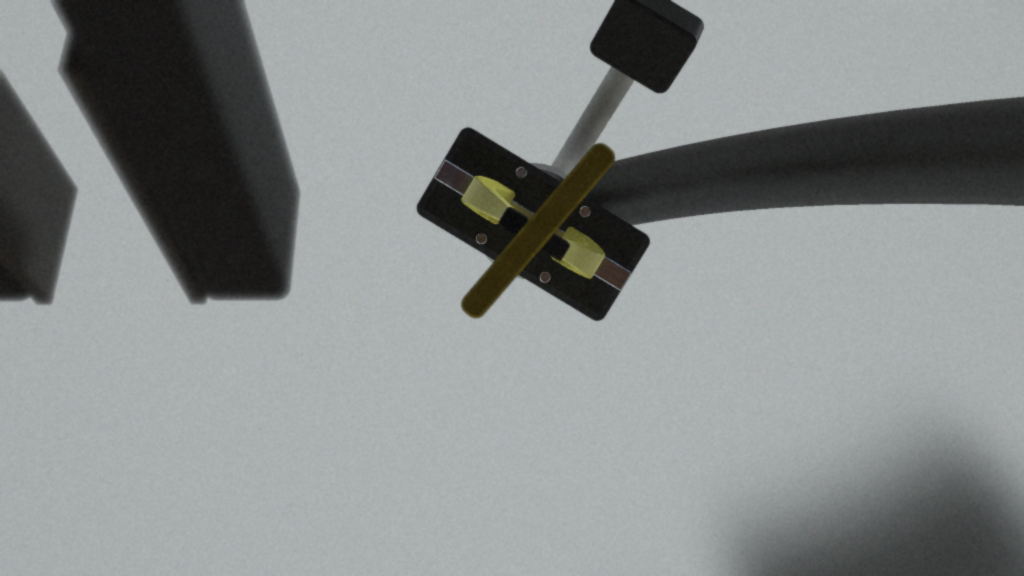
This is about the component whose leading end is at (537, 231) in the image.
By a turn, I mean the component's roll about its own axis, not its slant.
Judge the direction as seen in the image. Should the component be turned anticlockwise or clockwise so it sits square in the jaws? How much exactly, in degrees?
Anticlockwise, 9°

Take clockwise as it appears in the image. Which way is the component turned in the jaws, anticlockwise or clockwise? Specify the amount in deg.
Clockwise, 9°

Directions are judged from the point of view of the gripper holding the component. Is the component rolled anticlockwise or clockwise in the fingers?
Anticlockwise

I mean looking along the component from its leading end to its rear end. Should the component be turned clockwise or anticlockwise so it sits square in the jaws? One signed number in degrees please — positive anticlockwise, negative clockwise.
9
